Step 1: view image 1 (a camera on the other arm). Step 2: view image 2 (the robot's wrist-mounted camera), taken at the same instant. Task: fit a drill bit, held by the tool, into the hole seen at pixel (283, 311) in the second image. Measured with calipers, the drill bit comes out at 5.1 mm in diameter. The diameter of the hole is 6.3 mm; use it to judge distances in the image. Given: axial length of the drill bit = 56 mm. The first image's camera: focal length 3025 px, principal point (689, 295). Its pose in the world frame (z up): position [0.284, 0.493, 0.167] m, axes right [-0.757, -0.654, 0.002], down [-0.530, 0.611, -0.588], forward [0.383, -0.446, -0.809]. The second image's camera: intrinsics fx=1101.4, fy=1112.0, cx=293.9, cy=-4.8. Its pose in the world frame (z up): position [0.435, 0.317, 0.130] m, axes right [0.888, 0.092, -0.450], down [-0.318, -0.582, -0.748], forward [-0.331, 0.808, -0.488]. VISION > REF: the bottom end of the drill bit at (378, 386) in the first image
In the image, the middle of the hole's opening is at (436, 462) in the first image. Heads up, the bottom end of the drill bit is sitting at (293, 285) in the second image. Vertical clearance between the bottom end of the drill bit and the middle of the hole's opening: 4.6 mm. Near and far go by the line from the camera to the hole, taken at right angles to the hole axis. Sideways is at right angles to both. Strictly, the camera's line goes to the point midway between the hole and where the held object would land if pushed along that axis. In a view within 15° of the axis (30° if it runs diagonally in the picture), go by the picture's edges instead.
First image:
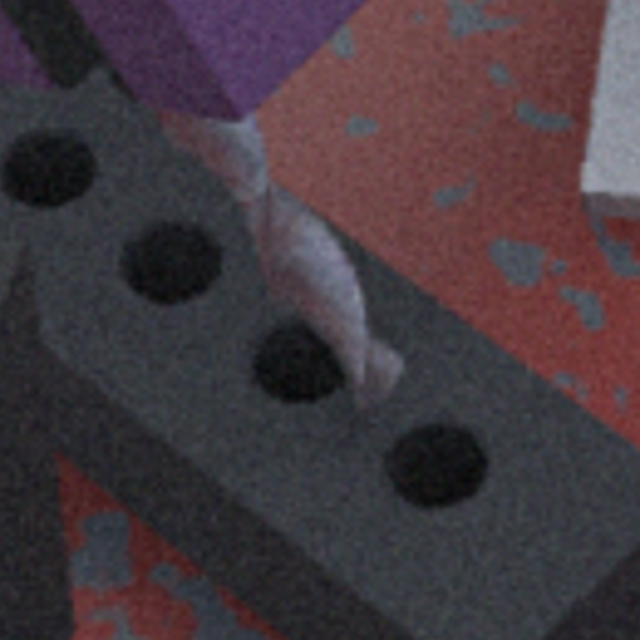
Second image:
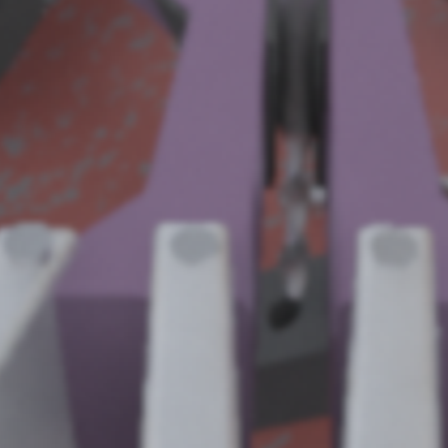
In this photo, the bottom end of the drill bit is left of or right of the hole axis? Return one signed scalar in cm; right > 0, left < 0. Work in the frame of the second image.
+0.36
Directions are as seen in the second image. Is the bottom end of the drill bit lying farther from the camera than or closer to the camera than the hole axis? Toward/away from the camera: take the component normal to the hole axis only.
Closer
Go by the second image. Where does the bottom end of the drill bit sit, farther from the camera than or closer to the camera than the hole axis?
Closer
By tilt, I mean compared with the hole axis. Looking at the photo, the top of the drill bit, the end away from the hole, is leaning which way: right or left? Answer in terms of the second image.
right
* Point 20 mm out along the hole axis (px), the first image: (412, 268)
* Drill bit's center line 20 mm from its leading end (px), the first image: (221, 139)
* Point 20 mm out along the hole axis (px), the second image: (221, 227)
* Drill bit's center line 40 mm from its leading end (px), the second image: (296, 69)
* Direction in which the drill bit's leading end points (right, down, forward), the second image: [-0.01, 0.85, 0.53]
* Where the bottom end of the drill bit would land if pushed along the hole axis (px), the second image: (306, 304)
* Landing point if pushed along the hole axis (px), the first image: (384, 428)
